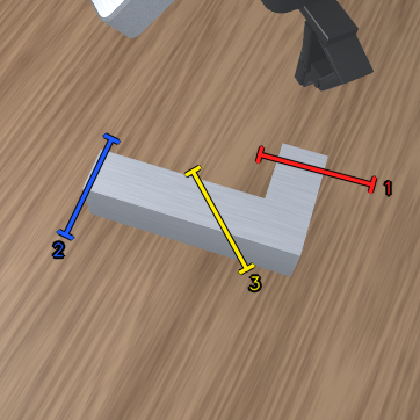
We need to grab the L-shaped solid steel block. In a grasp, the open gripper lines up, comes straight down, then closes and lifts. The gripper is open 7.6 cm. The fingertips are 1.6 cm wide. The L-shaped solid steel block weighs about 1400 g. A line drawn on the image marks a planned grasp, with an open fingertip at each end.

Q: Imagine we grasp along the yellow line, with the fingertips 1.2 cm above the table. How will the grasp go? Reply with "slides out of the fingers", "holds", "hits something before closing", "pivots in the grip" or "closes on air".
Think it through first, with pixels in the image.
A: Open fingertips: [192, 171] and [246, 269]
Way in: clear.
The fingers overlap it by 2.3 cm from their tips.
Width at the pads: 5.4 cm
Once gripped, the pads press on it about 30° from head-on.
Weight: about 1400 g
Center of mass: [218, 207], 0.8 cm horizontally from the middle of where it's gripped
That's more twist than the pads can resist.
Answer: pivots in the grip
